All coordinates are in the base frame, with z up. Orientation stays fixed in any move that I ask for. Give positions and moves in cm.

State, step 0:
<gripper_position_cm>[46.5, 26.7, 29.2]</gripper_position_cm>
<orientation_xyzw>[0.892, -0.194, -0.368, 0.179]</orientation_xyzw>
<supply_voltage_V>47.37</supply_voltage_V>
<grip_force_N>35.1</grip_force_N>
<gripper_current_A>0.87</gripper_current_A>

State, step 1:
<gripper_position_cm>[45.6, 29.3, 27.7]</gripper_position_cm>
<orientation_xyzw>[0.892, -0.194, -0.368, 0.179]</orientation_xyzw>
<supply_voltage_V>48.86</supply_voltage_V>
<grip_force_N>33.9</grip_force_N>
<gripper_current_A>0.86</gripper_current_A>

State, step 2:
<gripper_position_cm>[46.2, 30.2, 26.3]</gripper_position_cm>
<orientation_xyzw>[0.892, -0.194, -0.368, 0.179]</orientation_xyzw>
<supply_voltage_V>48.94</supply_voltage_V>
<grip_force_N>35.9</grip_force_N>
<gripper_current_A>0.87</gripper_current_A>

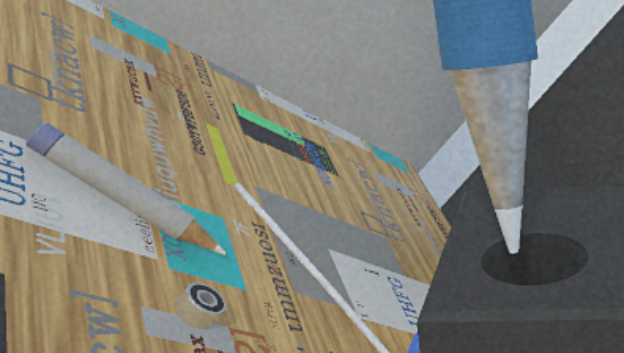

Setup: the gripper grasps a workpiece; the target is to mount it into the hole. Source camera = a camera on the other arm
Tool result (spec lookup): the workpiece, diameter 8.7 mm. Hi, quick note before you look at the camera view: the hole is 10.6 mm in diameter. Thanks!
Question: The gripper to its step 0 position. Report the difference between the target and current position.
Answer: [0.3, -3.5, 2.9]
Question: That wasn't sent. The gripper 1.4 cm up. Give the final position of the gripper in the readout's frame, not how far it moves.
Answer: [46.2, 30.2, 27.7]
